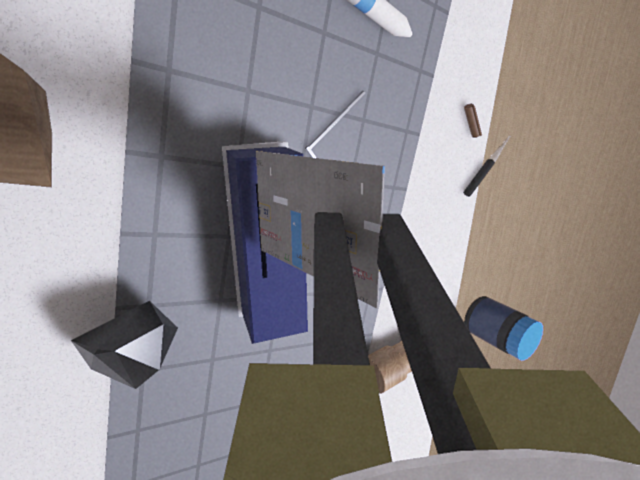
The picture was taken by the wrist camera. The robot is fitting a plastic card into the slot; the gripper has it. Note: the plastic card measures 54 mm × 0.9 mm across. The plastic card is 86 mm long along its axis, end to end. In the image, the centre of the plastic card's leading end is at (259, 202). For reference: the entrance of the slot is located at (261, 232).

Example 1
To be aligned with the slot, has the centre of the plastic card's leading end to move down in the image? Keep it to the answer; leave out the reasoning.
Yes

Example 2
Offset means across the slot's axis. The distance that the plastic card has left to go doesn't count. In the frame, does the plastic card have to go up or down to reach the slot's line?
It has to go down in the frame.

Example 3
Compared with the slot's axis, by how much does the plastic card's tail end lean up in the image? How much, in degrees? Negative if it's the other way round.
2.2

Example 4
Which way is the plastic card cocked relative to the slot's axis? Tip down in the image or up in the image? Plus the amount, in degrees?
Down, 2.2°

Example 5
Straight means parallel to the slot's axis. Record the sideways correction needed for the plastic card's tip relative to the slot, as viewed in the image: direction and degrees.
Right, 18.7°

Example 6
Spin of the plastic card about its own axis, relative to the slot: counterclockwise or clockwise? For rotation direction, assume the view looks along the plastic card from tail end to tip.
Clockwise

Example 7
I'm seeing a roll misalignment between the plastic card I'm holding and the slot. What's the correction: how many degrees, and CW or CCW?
1.5° CCW

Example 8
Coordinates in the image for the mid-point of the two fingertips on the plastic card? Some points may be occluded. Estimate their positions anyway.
(356, 229)

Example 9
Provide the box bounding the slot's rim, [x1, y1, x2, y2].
[255, 183, 267, 278]

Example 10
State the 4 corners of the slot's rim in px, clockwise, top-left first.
(255, 183), (261, 183), (267, 277), (262, 278)

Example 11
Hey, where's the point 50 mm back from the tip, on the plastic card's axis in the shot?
(318, 221)

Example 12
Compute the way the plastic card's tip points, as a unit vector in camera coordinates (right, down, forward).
[-0.61, -0.23, 0.76]

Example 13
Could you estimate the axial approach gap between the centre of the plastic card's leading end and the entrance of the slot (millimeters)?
3 mm

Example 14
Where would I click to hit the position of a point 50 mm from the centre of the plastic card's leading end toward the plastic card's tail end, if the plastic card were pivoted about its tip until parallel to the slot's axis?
(284, 231)

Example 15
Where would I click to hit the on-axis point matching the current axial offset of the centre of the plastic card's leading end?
(263, 234)

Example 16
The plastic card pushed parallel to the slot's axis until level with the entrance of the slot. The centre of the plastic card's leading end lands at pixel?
(258, 201)

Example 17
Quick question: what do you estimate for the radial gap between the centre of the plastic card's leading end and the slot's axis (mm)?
18 mm
